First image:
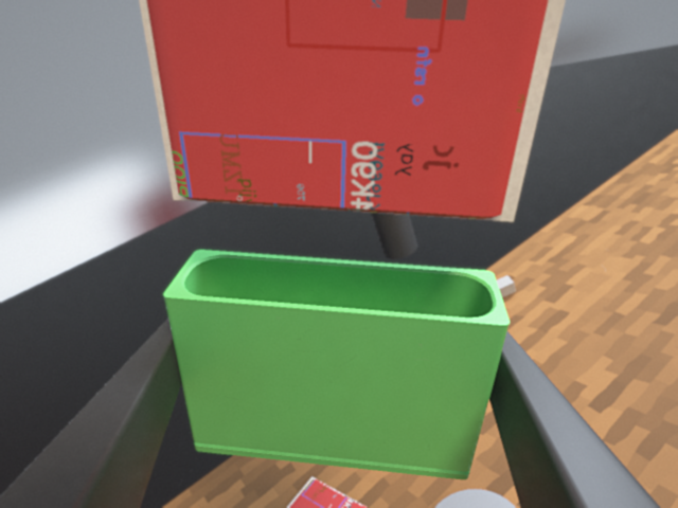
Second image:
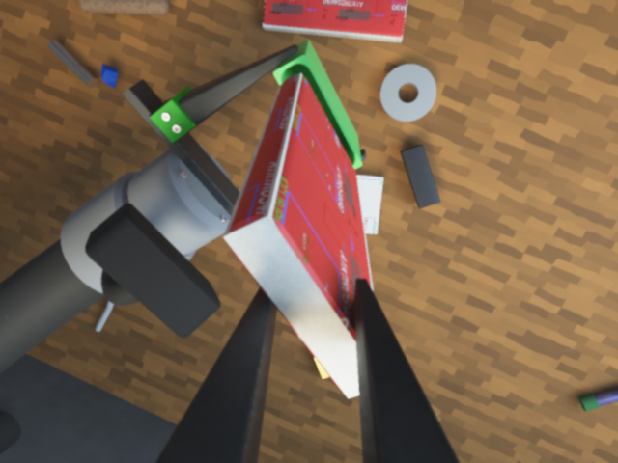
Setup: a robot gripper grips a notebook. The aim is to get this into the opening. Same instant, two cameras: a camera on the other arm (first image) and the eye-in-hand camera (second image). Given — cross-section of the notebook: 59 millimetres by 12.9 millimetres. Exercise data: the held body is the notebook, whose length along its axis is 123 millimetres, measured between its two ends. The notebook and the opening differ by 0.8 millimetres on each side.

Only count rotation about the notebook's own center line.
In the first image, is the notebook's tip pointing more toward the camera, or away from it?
away
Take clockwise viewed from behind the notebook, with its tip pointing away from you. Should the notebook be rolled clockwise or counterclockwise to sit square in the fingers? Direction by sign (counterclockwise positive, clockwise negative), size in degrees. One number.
-30
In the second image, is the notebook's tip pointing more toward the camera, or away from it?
away
